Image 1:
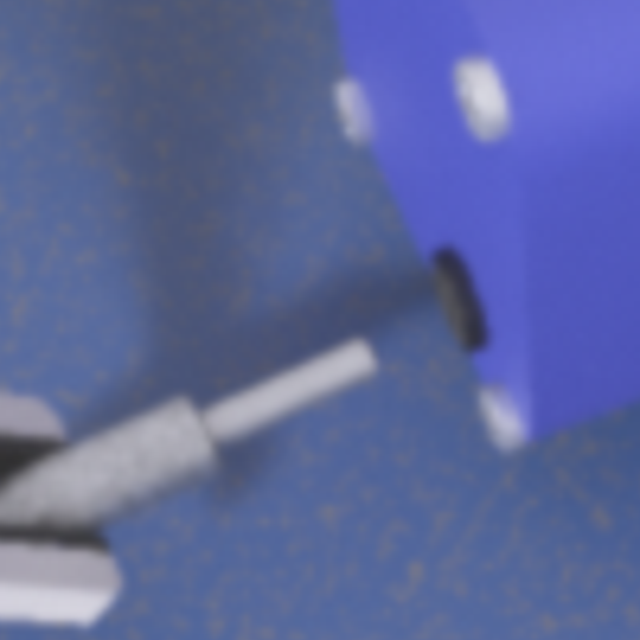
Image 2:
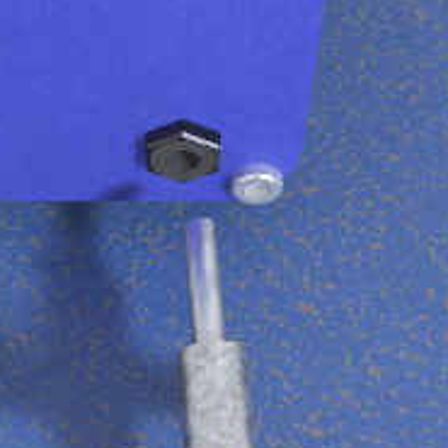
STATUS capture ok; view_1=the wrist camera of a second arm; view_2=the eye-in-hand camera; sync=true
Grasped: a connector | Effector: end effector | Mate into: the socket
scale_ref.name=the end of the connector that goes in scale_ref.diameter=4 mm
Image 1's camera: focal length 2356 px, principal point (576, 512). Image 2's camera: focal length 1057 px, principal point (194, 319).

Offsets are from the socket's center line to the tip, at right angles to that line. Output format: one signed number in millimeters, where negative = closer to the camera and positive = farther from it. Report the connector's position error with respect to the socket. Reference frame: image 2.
1

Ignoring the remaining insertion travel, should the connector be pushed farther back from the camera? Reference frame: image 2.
No.

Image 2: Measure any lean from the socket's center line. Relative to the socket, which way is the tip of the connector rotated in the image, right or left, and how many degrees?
Left, 5 degrees

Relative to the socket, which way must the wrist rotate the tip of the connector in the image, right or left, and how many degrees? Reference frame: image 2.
Right, 5 degrees

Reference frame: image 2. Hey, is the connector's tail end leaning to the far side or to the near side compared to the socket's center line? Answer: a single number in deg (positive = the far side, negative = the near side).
1
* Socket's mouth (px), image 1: (447, 304)
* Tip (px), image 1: (373, 355)
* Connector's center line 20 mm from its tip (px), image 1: (182, 444)
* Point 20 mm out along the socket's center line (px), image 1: (251, 373)
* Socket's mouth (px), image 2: (182, 160)
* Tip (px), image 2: (197, 222)
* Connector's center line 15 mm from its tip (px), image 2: (209, 332)
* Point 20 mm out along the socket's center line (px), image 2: (180, 300)
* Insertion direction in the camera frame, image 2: [0.01, -0.89, 0.46]
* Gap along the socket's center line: 8 mm
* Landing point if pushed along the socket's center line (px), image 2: (198, 166)
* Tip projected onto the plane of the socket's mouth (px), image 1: (455, 326)

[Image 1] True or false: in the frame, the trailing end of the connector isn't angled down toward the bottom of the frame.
False

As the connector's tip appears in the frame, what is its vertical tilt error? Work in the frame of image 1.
Tip tilted up

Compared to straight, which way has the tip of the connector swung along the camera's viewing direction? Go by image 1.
Away from the camera

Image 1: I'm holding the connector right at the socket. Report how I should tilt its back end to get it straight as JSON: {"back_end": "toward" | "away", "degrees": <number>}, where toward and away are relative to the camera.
{"back_end": "away", "degrees": 2}
